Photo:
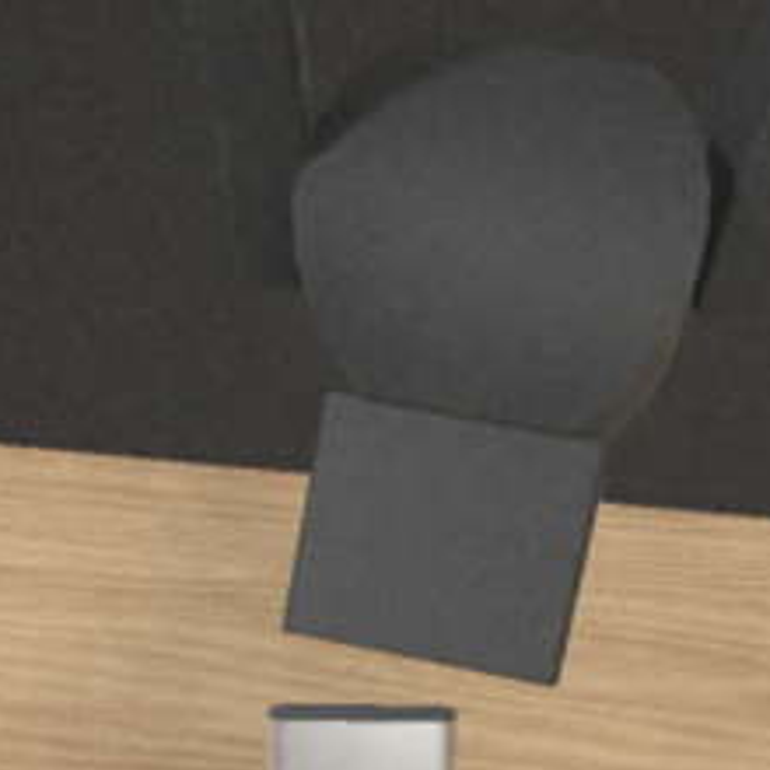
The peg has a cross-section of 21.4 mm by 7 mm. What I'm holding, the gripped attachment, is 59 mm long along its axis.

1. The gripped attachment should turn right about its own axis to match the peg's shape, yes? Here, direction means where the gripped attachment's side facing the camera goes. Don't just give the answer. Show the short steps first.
Across its leading end, its midline runs from (294, 632) to (556, 687)
Matched to the peg, that would run from (291, 632) to (555, 687)
So it's rolled about 8° left
Answer: yes
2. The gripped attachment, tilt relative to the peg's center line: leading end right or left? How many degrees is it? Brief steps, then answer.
Leading end at (424, 659)
50 mm back along its center line: (522, 183)
If it were straight, that would be at (434, 148)
The difference has a component of 95.4 px right
At about 10.0 px/mm, that's 95.4 / 10.0 = 9.5 mm
Its tail end leans asin(9.5 / 50) = 11° that way, so its leading end points left
Answer: left, 11 degrees
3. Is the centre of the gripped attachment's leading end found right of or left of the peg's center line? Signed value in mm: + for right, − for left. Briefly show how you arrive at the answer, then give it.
Leading end at (424, 659), peg at (362, 712)
Gap along the axis ≈ 6.3 mm
Pushed straight on, it lands at (422, 714)
Its miss has a component of 60.5 px right
Scale that way ≈ 8.83 px/mm
Offset = 60.5 / 8.83 = 6.9 mm
Answer: 6.9
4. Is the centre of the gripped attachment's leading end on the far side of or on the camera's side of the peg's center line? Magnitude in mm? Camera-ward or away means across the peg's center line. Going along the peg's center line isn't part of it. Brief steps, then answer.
Leading end at (424, 659), peg at (362, 712)
Gap along the axis ≈ 6.3 mm
Pushed straight on, it lands at (422, 714)
Its miss has a component of 0.8 px towards the camera
Scale that way ≈ 2.57 px/mm
Offset = 0.8 / 2.57 = 0.3 mm
Answer: camera's side, 0.3 mm
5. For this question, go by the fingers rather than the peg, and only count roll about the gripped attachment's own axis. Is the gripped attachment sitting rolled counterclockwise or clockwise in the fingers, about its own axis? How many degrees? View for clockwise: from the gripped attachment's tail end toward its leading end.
clockwise, 13 degrees
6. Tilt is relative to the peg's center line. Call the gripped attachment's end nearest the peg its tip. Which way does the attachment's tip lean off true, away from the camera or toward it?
Toward
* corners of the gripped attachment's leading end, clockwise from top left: (278, 630), (307, 634), (558, 686), (555, 688)
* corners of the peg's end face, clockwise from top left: (271, 702), (456, 705), (457, 723), (264, 720)
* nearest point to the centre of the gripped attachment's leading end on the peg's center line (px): (362, 658)
